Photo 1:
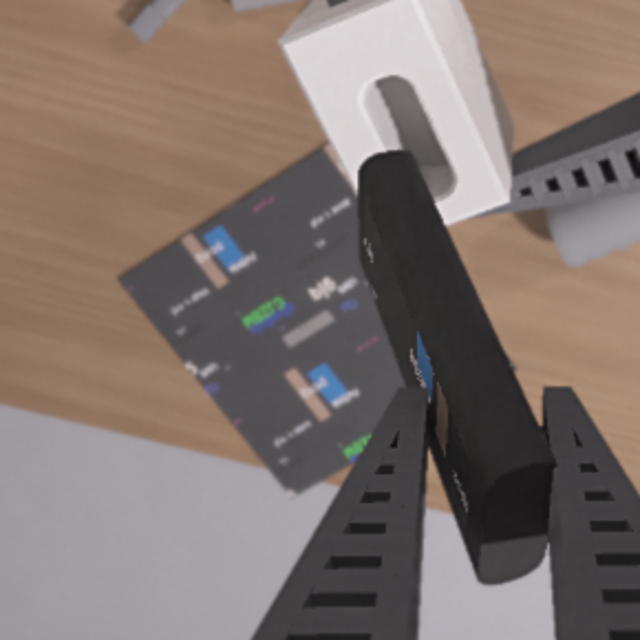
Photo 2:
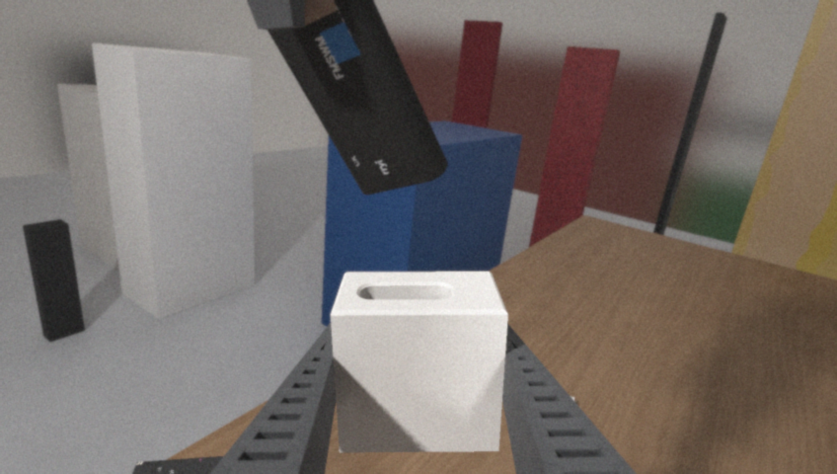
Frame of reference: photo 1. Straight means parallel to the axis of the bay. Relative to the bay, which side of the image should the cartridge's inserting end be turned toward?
Right

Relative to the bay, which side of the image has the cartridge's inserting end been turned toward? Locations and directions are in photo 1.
Left

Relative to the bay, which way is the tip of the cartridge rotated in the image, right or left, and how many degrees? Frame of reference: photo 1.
Left, 26 degrees

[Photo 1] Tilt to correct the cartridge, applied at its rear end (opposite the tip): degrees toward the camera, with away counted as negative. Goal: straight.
11°

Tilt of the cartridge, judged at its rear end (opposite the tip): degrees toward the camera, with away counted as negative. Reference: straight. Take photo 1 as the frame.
-11°

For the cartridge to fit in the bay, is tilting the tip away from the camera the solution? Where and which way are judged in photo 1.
Yes

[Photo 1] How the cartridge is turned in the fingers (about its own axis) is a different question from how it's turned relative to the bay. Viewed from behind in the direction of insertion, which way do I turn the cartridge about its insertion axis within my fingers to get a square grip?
Anticlockwise

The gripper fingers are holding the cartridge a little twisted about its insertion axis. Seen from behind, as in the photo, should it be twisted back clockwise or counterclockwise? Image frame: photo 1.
Counterclockwise

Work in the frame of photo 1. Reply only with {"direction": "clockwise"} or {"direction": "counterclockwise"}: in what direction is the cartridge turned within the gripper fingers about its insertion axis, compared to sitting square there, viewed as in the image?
{"direction": "clockwise"}

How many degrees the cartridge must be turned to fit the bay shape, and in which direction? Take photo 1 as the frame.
24° counterclockwise
